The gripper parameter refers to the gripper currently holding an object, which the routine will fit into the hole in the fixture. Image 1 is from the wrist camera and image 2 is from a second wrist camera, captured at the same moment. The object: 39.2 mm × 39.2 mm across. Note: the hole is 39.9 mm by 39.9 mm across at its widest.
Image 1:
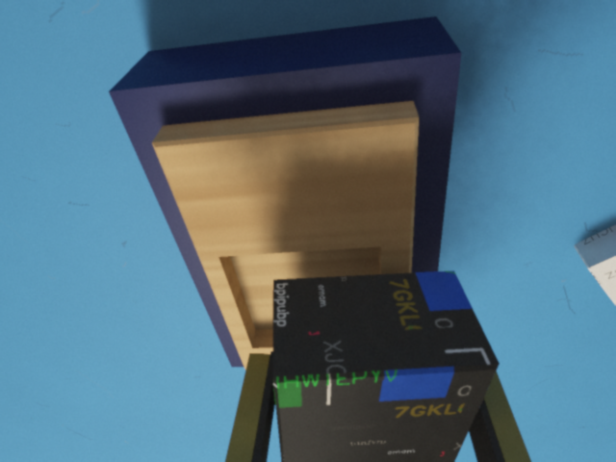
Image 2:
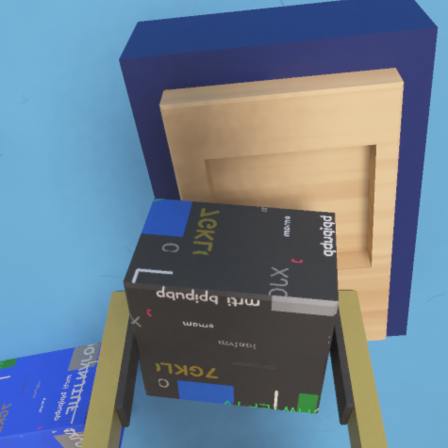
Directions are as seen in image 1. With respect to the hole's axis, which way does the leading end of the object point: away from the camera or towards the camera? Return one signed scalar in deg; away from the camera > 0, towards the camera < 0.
3
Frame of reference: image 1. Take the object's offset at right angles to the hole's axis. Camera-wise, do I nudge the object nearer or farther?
farther
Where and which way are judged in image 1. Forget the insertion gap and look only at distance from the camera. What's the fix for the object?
Move it away from the camera.
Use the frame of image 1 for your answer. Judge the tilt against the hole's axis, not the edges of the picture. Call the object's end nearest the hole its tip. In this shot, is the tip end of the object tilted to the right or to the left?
It's tilted to the left.
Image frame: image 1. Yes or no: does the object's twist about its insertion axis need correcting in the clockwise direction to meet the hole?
No
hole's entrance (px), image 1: [308, 304]
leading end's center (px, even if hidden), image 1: [358, 331]
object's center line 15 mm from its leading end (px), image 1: [368, 386]
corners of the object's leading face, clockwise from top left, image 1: [276, 279], [449, 270], [422, 371], [284, 379]
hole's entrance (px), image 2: [294, 217]
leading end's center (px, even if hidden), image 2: [243, 264]
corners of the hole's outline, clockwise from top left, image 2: [203, 159], [376, 144], [371, 267], [225, 278]
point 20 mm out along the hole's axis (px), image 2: [300, 276]
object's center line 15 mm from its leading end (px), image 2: [235, 316]
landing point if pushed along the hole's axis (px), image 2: [243, 231]
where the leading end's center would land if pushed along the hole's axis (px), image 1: [356, 294]
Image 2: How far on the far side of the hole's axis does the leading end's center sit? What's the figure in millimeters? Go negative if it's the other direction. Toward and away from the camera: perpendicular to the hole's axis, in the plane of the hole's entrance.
3.8
